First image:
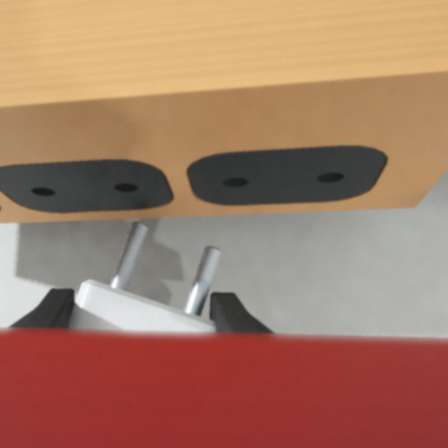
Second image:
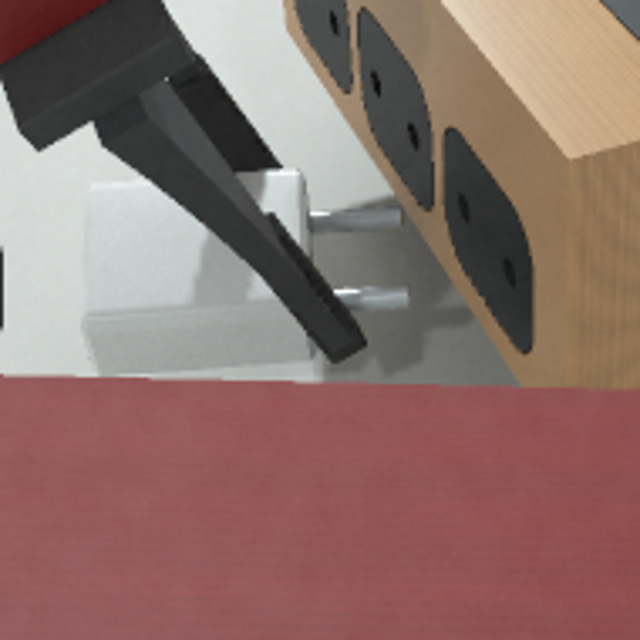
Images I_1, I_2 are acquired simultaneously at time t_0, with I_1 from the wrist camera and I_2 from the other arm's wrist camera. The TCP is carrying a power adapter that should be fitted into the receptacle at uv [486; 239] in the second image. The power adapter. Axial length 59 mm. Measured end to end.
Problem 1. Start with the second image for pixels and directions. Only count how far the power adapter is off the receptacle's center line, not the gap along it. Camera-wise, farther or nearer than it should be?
Farther
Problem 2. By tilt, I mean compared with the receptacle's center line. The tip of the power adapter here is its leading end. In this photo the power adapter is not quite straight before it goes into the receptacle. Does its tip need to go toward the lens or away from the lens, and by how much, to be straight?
Away from the lens, 14°
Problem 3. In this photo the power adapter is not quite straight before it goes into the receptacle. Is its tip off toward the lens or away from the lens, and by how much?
Toward the lens, 14°
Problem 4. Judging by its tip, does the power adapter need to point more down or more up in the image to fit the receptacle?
up
